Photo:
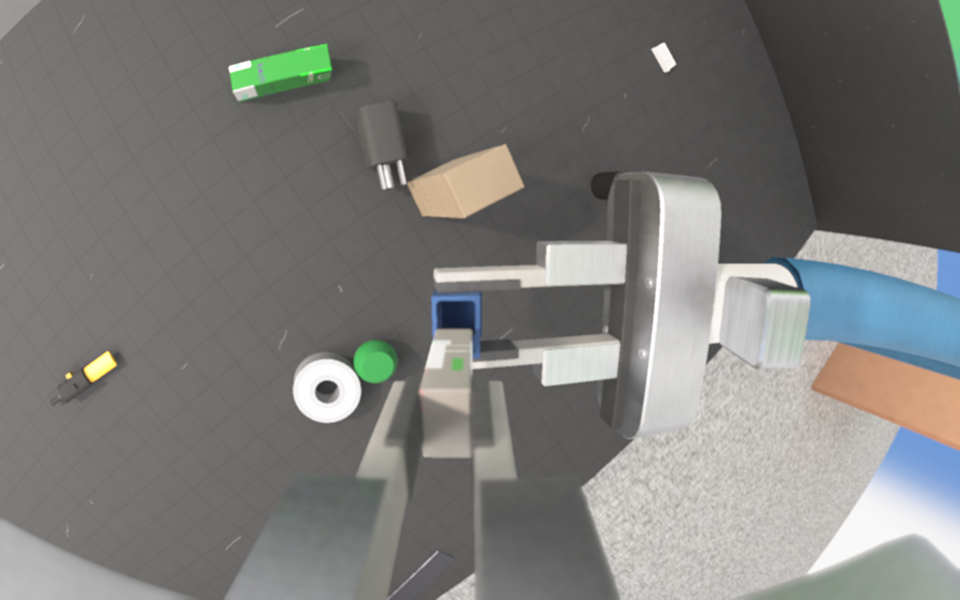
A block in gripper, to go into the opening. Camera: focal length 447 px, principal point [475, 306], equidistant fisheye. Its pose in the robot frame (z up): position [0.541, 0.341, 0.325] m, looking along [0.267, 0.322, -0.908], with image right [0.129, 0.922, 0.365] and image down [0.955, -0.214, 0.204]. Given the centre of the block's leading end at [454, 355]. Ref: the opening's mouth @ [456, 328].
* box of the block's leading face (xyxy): [437, 330, 470, 379]
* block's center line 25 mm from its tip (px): [451, 381]
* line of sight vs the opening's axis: 16.7°
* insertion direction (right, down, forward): [-0.01, -0.24, 0.97]
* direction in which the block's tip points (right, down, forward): [-0.01, -0.24, 0.97]
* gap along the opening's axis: 18 mm
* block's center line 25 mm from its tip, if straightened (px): [451, 381]

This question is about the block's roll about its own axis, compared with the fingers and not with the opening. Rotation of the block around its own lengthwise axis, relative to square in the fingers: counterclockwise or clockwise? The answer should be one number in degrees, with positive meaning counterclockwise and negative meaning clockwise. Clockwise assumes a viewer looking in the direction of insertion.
-0.4

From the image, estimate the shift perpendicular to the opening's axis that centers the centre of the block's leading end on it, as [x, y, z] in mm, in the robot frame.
[-5.3, 0.8, 0.1]

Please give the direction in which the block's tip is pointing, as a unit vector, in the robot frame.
[0.03, 0.36, -0.93]

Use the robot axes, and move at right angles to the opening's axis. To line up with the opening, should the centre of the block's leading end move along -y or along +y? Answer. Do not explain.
+y

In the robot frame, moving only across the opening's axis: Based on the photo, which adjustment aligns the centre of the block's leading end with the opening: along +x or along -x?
-x

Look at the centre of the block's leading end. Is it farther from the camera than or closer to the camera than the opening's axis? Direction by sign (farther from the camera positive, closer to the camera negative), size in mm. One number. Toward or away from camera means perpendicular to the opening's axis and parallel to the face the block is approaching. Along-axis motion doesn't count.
5

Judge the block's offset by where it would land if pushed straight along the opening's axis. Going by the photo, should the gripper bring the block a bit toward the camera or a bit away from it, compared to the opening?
A bit toward the camera, 5 mm.
